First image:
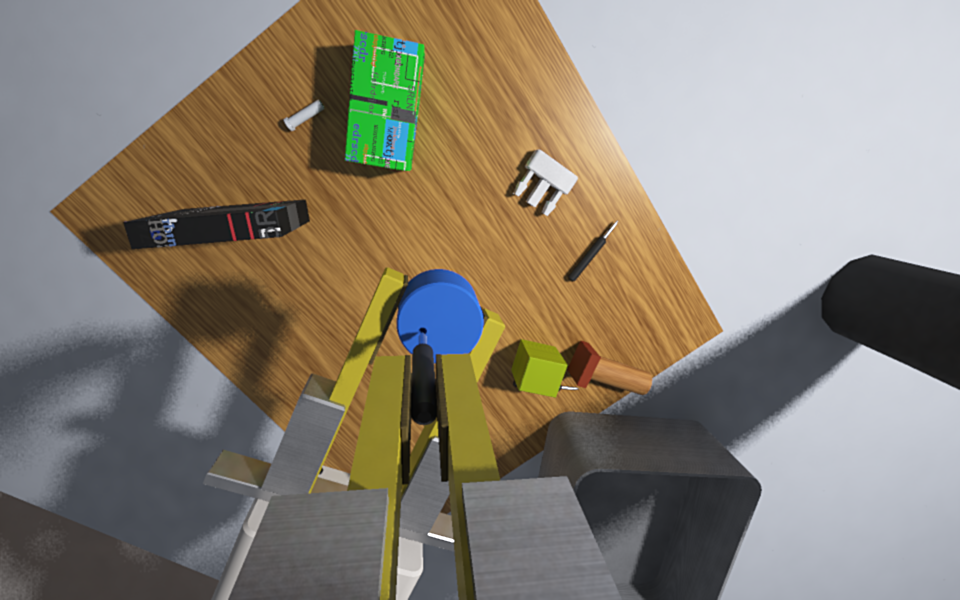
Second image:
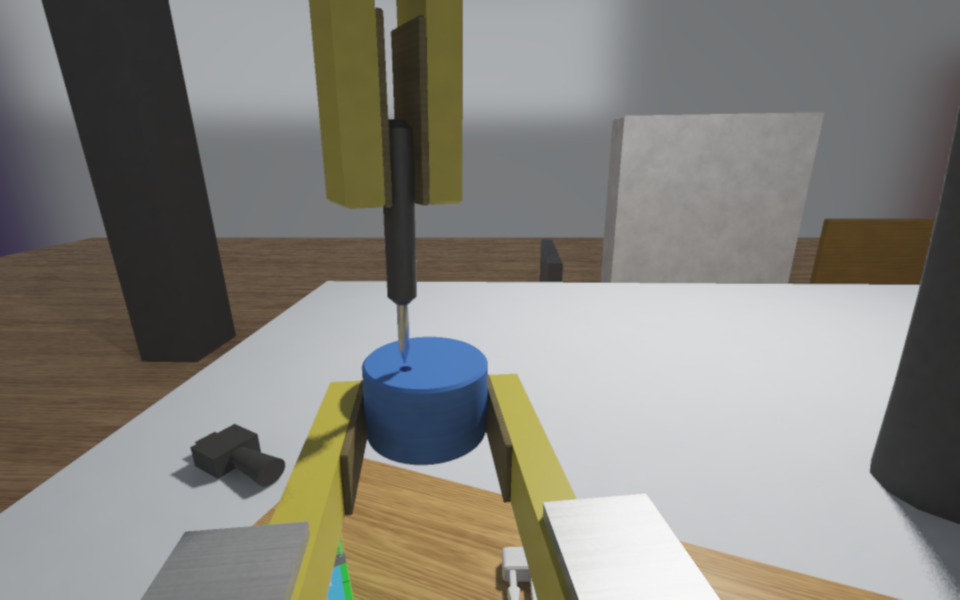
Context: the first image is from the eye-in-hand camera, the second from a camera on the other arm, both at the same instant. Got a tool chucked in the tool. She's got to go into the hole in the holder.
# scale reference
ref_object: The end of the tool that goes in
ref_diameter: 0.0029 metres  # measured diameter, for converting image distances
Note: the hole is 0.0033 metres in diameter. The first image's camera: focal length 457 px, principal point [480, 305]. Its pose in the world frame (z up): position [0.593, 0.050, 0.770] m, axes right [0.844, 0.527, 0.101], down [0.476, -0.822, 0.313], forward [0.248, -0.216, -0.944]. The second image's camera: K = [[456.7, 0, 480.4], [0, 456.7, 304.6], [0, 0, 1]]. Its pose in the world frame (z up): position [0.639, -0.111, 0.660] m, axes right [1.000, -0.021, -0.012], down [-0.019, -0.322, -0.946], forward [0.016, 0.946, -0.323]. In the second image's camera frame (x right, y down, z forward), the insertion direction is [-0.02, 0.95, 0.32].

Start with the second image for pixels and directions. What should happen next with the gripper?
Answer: It's lined up and straight, so guide it straight in.
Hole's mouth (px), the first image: [422, 331]
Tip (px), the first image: [422, 332]
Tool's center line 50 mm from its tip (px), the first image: [424, 403]
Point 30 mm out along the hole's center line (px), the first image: [423, 367]
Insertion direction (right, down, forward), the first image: [-0.13, -0.33, 0.94]
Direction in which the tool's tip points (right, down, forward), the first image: [-0.13, -0.33, 0.94]
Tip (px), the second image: [404, 362]
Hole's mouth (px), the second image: [405, 368]
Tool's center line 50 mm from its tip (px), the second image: [397, 153]
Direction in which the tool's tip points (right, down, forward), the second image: [-0.02, 0.95, 0.32]
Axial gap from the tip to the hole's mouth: 2 mm
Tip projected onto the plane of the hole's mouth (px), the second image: [404, 368]
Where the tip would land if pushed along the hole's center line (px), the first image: [422, 331]
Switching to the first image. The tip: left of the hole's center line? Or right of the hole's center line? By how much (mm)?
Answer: 0 mm
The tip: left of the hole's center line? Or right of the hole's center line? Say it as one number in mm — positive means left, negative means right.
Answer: 0
